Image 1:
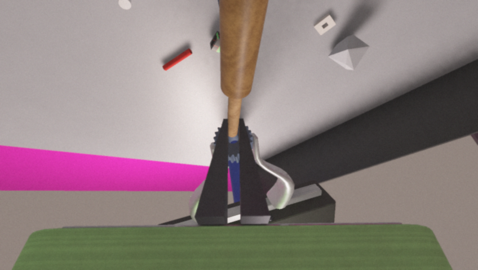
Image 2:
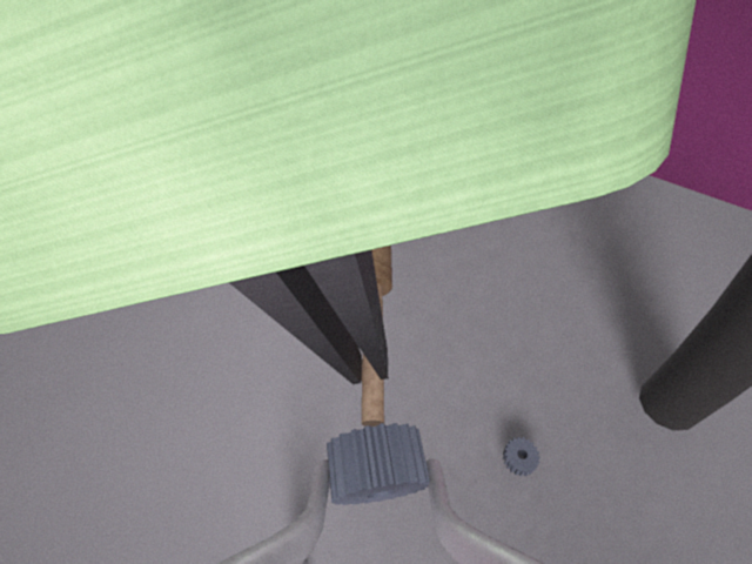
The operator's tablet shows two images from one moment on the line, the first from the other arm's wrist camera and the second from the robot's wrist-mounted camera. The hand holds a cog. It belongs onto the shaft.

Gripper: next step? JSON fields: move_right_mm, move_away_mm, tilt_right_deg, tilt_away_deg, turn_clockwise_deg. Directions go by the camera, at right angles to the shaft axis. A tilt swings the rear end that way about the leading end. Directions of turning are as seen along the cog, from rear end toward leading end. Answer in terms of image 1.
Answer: {"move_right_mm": -0.8, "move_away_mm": 1.8, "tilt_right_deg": -8, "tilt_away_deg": -4, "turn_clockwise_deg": 0}
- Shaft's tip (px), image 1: (232, 132)
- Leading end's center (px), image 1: (232, 138)
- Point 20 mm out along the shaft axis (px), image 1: (231, 144)
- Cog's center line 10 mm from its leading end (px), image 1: (234, 143)
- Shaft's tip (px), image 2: (372, 423)
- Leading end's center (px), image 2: (373, 438)
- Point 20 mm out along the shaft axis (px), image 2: (372, 499)
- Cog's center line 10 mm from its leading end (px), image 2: (378, 476)
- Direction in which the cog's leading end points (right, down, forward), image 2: [-0.16, -0.81, 0.56]
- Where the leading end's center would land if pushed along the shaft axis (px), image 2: (373, 421)
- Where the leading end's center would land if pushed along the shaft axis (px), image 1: (233, 135)
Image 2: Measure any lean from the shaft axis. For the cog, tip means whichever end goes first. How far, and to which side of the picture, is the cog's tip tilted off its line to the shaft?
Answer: 9° to the left
